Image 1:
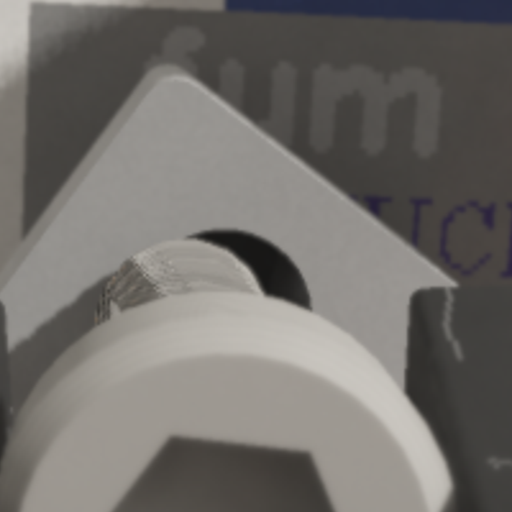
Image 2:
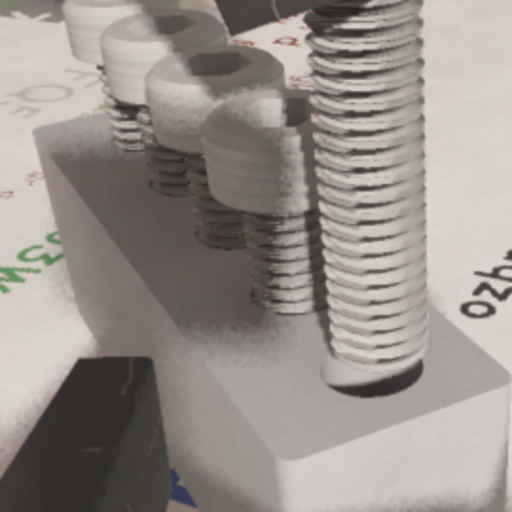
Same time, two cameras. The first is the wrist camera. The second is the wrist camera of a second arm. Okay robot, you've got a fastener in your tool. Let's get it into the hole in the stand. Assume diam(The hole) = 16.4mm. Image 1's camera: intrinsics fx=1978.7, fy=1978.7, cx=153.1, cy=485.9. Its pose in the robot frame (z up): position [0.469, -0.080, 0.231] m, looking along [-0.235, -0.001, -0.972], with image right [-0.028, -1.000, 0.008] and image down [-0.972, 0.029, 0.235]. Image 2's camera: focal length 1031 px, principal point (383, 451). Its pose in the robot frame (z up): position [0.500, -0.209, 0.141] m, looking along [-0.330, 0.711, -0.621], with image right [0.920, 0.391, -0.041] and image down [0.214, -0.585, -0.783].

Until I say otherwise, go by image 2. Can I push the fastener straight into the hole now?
Not yet. Shift the fastener 1.5 mm left and 3.5 mm towards the camera. Then guide it straight in.
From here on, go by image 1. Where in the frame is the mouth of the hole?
(223, 317)
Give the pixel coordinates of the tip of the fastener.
(182, 323)
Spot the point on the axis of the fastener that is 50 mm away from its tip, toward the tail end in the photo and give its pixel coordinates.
(202, 437)
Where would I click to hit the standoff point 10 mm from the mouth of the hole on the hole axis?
(228, 335)
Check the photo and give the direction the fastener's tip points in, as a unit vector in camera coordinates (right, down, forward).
[-0.01, -0.23, 0.97]
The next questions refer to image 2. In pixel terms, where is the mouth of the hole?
(371, 367)
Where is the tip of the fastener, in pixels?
(379, 346)
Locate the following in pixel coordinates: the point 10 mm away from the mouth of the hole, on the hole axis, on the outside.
(368, 312)
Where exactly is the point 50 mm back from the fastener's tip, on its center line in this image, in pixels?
(363, 19)
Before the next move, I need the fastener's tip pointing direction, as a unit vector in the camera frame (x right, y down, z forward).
[0.04, 0.78, 0.63]
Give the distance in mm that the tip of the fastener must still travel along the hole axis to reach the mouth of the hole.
1.6 mm
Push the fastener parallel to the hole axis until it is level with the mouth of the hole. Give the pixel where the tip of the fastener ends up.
(380, 355)
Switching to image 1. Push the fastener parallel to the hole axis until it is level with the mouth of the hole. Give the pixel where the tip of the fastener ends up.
(182, 320)
